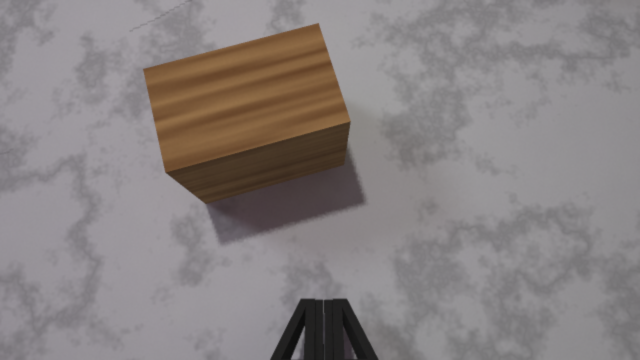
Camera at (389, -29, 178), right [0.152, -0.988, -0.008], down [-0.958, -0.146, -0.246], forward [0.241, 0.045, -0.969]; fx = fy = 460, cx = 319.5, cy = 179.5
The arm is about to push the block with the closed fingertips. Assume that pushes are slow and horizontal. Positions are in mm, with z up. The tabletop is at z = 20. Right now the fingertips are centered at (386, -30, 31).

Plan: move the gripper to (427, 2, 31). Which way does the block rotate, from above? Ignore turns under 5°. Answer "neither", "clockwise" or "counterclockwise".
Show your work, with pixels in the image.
The push goes from (323, 305) to (249, 164).
In the image, it goes mostly up.
The center of mass is at (256, 123). Projected to the push's height, it's at (260, 134).
The push's line passes left of the center of mass.
Pushing up, left of the center of mass, turns it clockwise.
Answer: clockwise
